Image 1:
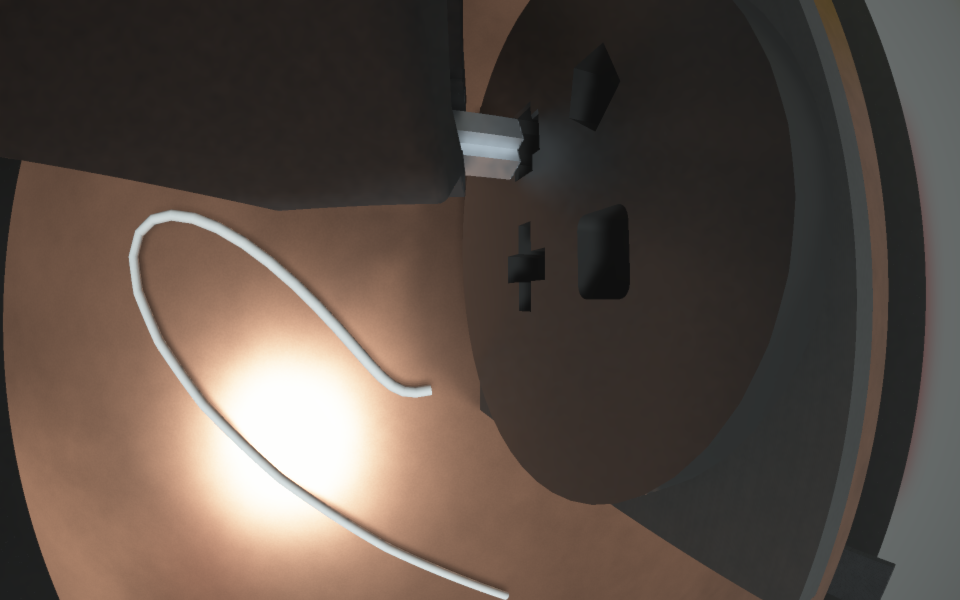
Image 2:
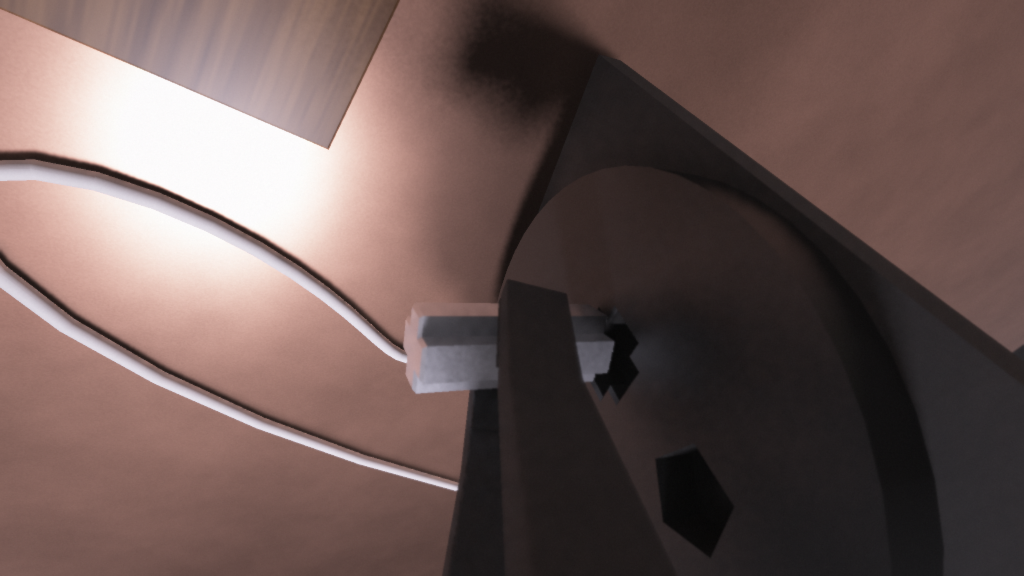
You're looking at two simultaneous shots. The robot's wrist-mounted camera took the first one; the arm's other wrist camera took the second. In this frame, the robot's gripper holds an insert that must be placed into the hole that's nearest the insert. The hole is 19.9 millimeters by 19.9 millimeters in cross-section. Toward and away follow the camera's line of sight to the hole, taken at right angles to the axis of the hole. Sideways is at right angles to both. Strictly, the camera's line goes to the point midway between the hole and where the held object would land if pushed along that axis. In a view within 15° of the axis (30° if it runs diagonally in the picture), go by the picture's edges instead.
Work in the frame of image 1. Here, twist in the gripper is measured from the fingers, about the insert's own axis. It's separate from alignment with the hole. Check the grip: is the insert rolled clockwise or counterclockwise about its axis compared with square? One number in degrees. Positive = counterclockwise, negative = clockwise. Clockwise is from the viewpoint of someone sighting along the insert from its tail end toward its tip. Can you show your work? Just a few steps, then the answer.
Across its tip, its midline runs from [503, 166] to [521, 131]
Square in the fingers, that would run from [502, 157] to [522, 140]
So it's rolled about 24° counterclockwise
Answer: 24
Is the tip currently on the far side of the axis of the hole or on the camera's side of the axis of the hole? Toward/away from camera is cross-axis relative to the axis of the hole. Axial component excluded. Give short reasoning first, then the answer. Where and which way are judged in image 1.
Image 1: tip at [512, 149], hole at [522, 142]
Image 2: tip at [593, 342], hole at [607, 354]
Let g be the gap along the axis, d the offset away from image 1's camera, and s the offset downward in image 1
s ≈ 2.6 mm
In image 1 it looks 2.8 mm out along the axis: 0.92 g + 0.39 d = 2.8
In image 2 it looks -3.2 mm across the axis (down is positive): -0.96 d + 0.3 s = -3.2
Solving: g = 1.3 mm, d = 4.1 mm
Answer: Far side
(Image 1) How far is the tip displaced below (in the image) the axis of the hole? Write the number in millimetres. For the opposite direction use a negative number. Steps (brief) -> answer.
Tip at [512, 149], hole at [522, 142]
Gap along the axis ≈ 1.3 mm
Pushed straight in, it lands at [516, 149]
Its miss has a component of 8.8 px down in the image
Scale that way ≈ 3.31 px/mm
Offset = 8.8 / 3.31 = 2.7 mm
Answer: 2.7
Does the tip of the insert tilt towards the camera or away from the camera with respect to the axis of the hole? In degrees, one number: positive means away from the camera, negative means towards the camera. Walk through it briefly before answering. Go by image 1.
If it were straight, the insert would be seen about 68° from end-on
It's seen about 68° from end-on
Its tail end leans 68 - 68 = 0°
Answer: 0
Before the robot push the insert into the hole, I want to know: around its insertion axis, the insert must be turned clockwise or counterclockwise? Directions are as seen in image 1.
Clockwise
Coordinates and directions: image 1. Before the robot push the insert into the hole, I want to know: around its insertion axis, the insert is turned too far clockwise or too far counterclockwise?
Too far counterclockwise
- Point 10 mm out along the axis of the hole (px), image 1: [490, 137]
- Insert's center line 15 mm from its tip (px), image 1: [463, 143]
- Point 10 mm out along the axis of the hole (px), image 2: [572, 355]
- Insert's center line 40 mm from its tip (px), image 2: [439, 346]
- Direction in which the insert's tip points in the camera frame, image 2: [0.91, 0.02, 0.42]
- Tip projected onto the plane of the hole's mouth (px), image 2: [597, 342]
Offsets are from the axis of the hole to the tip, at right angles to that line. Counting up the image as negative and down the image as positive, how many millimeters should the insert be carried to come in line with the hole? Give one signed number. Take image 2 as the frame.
+3.1 mm
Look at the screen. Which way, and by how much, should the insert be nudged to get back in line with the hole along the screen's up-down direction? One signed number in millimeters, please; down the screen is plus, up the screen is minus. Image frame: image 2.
+3.1 mm
